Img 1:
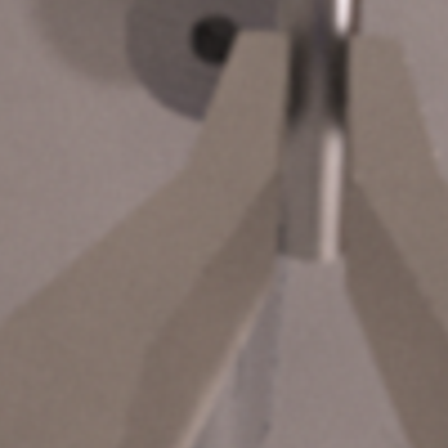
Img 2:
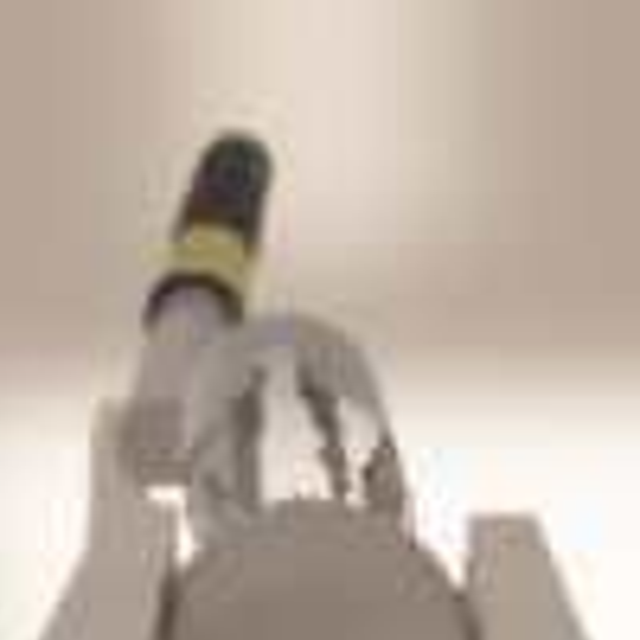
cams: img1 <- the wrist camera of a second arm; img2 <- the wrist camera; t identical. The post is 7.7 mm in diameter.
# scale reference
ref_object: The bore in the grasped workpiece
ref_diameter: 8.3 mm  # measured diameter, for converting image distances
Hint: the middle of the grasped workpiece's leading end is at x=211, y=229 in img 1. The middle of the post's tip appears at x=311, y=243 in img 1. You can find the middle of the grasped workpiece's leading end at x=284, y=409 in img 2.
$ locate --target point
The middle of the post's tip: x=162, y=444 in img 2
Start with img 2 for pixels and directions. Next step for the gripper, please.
Swing the grasped workpiece's tail end 3° to the left, pivoting on its leading end. Move the grasped workpiece 9.2 mm to the left and 5.0 mm away from the viewer. Then guide it straight on.
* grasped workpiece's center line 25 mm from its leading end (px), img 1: x=194, y=436
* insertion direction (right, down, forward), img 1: [0.03, -0.95, -0.31]
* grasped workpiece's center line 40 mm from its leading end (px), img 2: x=304, y=582
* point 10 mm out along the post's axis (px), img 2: x=152, y=483
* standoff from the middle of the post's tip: 0.6 mm
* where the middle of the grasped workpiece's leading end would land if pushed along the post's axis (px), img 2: x=284, y=407
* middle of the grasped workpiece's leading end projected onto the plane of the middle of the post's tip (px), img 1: x=211, y=223
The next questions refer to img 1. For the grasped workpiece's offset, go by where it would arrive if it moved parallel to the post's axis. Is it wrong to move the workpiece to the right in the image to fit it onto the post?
No
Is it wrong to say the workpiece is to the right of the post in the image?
Yes
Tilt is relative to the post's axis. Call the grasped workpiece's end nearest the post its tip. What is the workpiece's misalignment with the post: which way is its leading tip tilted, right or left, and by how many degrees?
Right, 3 degrees
